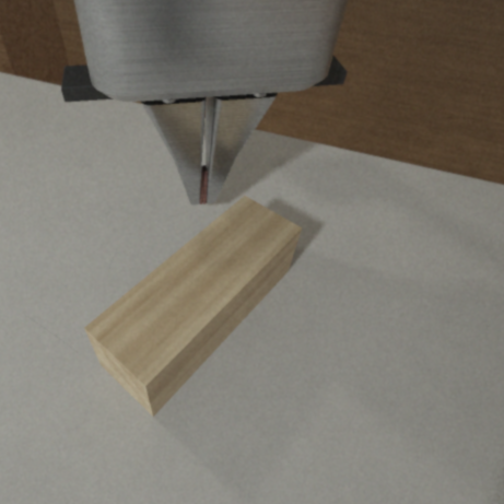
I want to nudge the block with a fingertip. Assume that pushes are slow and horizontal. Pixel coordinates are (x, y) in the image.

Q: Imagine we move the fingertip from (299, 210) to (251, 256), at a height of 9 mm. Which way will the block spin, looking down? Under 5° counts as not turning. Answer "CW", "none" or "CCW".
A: none
